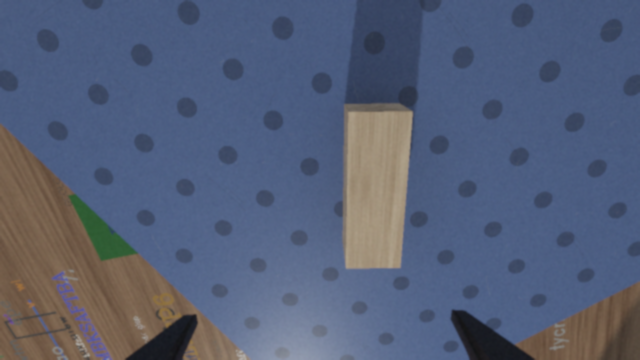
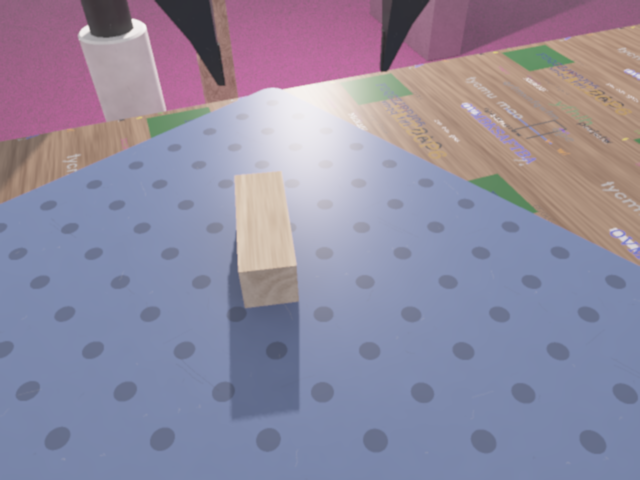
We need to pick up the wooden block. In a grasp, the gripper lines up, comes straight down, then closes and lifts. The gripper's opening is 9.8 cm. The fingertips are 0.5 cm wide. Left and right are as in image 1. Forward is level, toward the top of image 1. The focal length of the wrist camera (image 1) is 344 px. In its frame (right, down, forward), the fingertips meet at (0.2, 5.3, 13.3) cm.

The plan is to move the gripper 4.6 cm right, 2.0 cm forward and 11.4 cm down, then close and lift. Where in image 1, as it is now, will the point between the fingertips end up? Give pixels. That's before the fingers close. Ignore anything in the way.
(389, 172)

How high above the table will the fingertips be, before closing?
2.7 cm

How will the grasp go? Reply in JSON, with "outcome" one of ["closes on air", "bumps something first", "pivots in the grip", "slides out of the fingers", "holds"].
{"outcome": "holds"}

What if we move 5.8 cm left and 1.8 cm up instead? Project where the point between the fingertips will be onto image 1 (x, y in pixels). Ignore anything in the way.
(152, 353)

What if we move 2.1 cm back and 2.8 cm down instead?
(323, 308)
